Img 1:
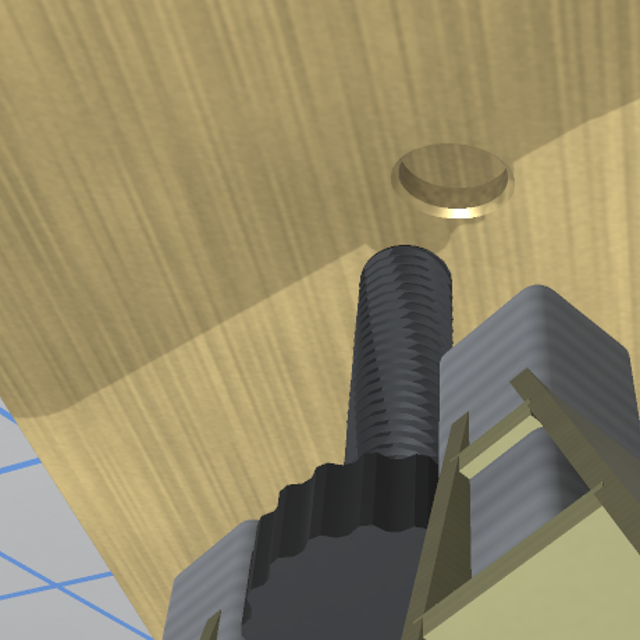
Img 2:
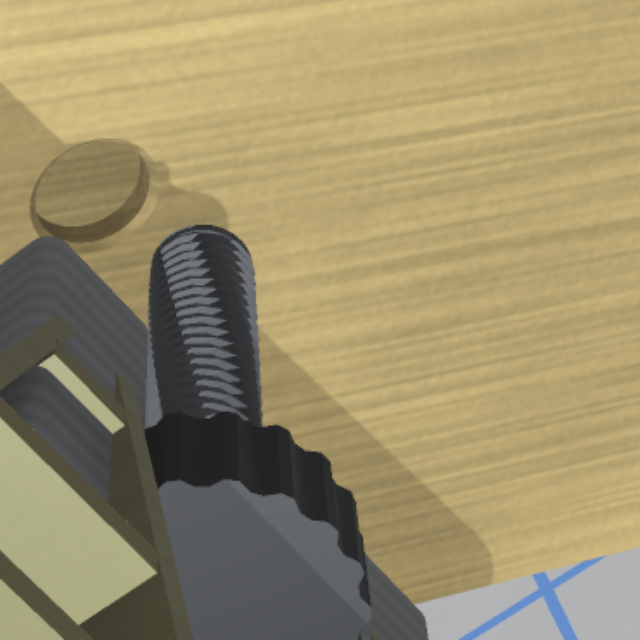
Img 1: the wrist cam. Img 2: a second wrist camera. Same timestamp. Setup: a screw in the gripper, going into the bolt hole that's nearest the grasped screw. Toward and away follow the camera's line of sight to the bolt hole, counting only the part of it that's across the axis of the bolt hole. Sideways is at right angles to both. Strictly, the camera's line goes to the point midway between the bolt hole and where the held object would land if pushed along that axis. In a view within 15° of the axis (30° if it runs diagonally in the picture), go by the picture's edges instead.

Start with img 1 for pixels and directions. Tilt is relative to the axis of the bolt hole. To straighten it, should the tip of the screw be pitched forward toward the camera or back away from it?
The tip should be pitched forward toward the camera.
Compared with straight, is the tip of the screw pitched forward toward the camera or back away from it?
The tip is pitched back away from the camera.
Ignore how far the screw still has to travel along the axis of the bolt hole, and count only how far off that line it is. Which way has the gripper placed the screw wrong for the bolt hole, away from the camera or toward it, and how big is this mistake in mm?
Away from the camera, 7.5 mm.
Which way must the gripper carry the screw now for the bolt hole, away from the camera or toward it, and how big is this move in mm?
Toward the camera, 7.5 mm.
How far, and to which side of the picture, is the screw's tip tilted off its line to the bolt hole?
2° to the left
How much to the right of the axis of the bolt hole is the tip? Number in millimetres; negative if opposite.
-3.2
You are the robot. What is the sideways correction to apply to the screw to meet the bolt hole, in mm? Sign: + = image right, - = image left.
+3.2 mm
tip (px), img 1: [405, 281]
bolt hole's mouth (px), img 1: [452, 182]
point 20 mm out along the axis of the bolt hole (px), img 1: [437, 395]
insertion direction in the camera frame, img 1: [0.10, -0.77, 0.63]
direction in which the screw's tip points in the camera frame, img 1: [0.06, -0.49, 0.87]
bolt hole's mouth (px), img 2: [95, 196]
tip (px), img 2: [202, 267]
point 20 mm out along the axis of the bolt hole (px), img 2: [186, 358]
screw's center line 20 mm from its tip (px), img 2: [203, 424]
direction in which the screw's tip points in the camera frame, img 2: [0.00, -0.38, 0.92]
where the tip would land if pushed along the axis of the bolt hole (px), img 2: [178, 229]
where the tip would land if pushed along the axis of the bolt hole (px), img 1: [410, 231]
